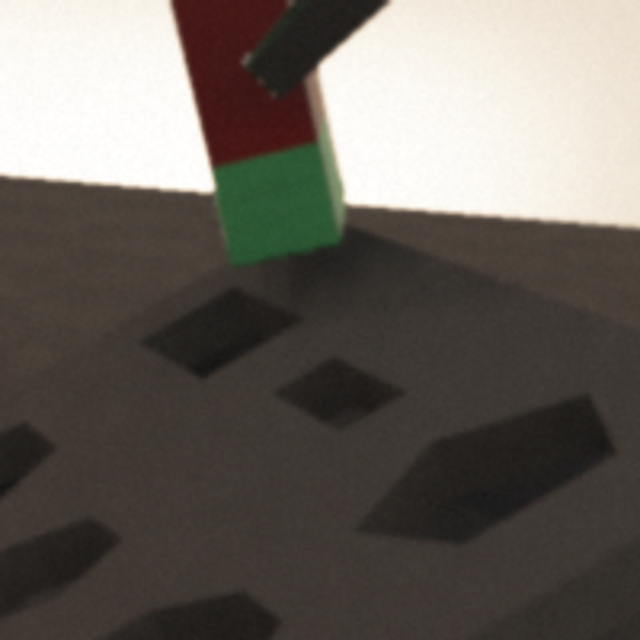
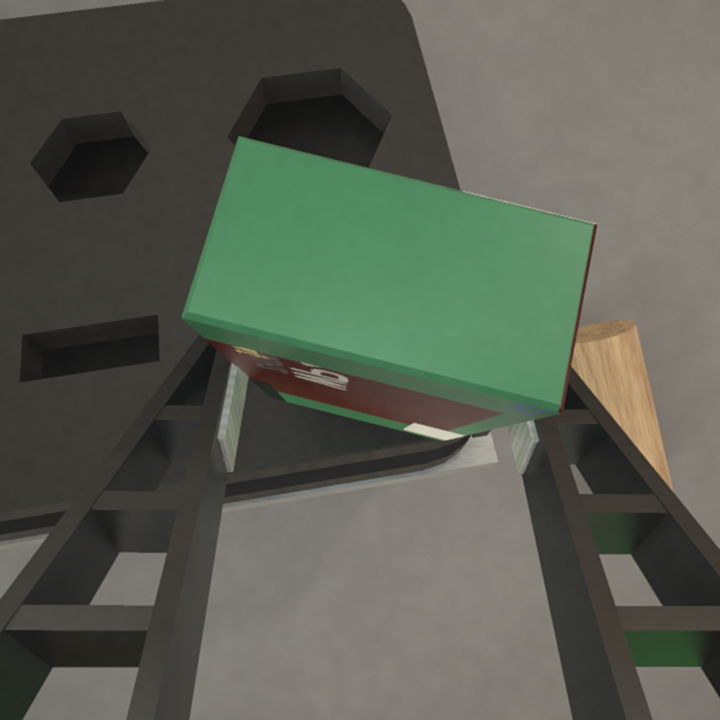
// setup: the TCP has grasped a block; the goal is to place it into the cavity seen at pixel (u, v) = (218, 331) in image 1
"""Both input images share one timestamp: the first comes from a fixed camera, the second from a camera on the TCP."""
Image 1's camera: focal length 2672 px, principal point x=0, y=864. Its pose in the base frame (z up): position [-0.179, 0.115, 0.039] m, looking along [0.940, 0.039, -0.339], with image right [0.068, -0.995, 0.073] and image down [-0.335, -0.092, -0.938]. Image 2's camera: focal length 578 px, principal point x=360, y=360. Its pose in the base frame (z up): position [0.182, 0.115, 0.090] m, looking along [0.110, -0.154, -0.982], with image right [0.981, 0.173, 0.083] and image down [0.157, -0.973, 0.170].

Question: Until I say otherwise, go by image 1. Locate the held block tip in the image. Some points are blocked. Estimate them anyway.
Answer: x=291, y=231
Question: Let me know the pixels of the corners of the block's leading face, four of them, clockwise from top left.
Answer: x=248, y=219, x=344, y=196, x=338, y=244, x=236, y=268
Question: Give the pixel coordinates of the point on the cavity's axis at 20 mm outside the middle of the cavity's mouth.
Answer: x=156, y=200
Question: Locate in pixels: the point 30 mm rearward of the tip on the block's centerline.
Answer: x=241, y=9
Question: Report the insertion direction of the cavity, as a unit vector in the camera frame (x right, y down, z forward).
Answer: [0.45, 0.79, 0.42]
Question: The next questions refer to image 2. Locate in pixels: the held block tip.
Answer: x=367, y=375
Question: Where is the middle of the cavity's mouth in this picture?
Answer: x=342, y=309
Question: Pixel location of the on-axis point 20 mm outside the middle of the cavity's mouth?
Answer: x=337, y=249
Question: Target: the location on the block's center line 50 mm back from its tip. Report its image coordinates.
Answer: x=393, y=275
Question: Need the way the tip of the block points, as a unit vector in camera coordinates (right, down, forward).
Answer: [-0.03, 0.18, 0.98]
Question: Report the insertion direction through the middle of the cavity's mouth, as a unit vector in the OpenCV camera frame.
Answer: [0.00, 0.37, 0.93]
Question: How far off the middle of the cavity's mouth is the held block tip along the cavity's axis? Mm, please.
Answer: 6.4 mm
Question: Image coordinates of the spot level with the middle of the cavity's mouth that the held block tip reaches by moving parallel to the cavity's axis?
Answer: x=367, y=388
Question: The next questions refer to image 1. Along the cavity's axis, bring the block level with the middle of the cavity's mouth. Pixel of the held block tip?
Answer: x=310, y=272
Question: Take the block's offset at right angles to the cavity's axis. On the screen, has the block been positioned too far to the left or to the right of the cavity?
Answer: It has been positioned too far to the right.
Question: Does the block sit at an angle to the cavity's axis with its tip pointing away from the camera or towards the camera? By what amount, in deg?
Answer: Towards, 3°
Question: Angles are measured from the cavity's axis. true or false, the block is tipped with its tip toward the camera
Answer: true
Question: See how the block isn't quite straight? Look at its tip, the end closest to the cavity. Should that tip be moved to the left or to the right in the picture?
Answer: Right
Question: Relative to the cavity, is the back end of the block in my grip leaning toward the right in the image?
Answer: Yes
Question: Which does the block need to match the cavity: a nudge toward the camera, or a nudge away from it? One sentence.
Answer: It needs a nudge toward the camera.
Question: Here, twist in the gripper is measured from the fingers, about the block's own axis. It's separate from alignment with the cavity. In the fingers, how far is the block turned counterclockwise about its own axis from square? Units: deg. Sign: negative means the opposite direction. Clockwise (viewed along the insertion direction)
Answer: -14
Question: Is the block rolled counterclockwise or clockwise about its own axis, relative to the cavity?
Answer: Clockwise
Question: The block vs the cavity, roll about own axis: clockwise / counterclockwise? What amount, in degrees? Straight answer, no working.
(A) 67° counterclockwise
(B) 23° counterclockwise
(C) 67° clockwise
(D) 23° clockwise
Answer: D
